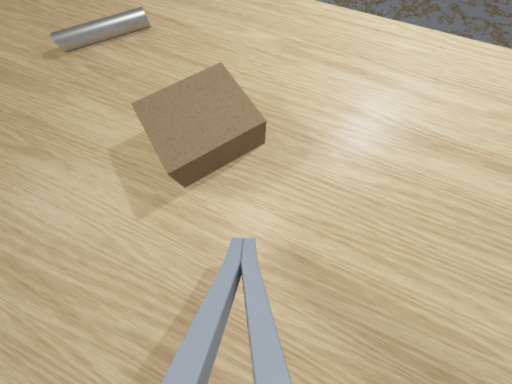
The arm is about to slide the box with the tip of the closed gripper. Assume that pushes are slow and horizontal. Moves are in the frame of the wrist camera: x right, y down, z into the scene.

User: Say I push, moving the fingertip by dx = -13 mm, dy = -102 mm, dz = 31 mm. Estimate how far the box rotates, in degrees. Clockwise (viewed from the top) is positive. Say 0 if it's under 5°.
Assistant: -31
